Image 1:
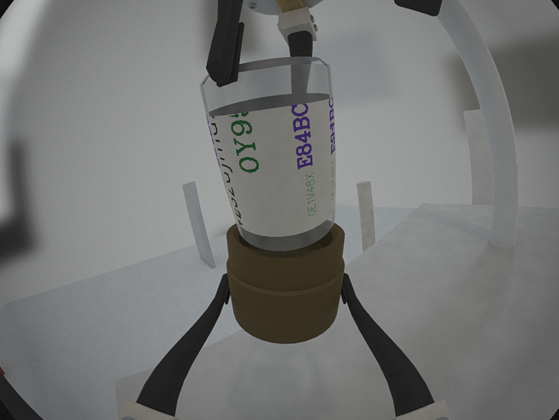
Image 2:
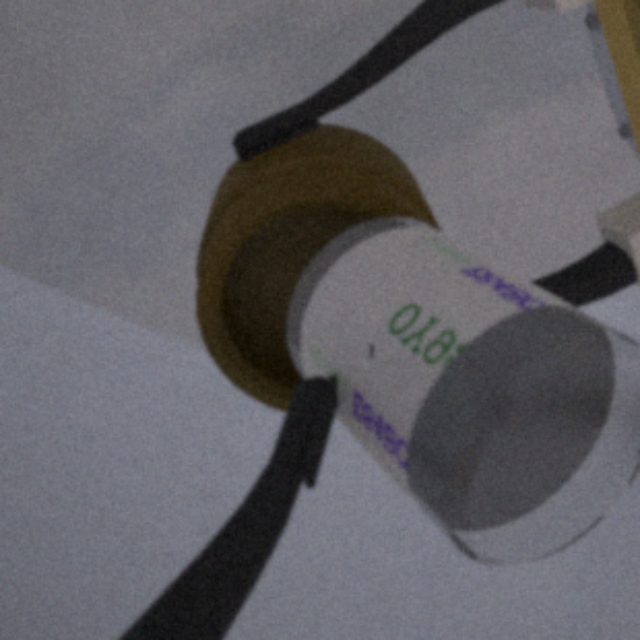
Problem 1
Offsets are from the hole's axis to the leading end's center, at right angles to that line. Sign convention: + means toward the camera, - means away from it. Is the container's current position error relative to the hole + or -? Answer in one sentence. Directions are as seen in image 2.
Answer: The error is +.
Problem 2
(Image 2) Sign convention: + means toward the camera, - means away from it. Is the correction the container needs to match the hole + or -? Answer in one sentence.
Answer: The correction is -.
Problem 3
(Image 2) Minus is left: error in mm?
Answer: 9.2 mm
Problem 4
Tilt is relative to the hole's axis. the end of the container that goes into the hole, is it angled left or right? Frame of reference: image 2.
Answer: left
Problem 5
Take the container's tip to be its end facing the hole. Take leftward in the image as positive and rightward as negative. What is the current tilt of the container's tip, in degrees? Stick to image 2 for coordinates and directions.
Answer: 21.2°
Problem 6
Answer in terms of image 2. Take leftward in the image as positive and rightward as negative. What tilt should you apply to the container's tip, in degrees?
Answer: -21.2°
